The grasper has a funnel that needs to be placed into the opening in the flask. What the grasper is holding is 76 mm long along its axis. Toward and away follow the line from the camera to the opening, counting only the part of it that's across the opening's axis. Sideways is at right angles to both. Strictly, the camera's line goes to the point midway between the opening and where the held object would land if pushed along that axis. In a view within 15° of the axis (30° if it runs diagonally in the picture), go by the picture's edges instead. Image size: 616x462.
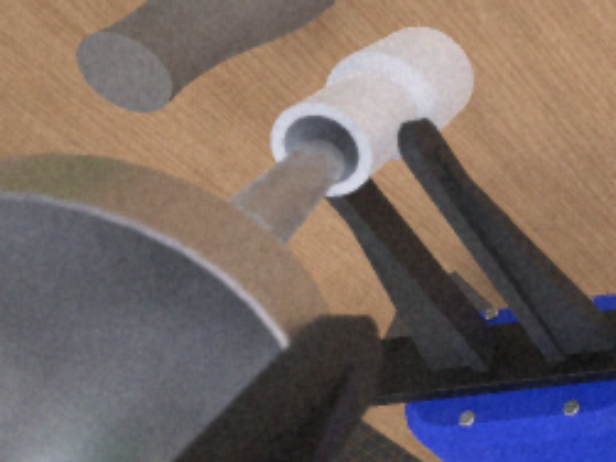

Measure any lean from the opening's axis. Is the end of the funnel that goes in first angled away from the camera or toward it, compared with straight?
away

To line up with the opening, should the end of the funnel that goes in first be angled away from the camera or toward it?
toward

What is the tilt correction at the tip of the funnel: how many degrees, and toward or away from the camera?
5.1° toward the camera

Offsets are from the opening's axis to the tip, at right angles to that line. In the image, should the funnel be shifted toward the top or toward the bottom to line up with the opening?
Toward the top
